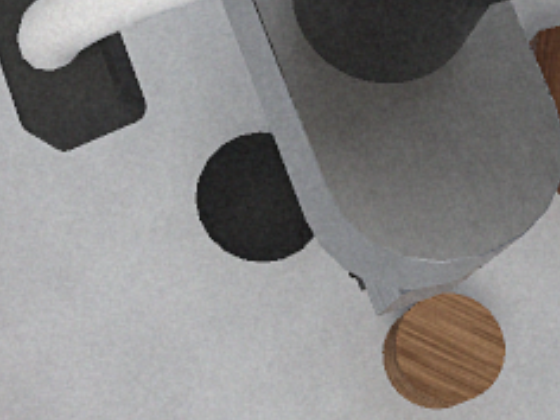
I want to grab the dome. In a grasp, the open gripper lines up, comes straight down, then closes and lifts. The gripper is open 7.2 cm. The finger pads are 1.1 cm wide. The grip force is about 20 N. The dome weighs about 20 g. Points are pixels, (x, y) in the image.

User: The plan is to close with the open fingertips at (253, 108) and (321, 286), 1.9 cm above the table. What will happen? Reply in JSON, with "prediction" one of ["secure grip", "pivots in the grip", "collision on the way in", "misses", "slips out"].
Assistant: {"prediction": "slips out"}
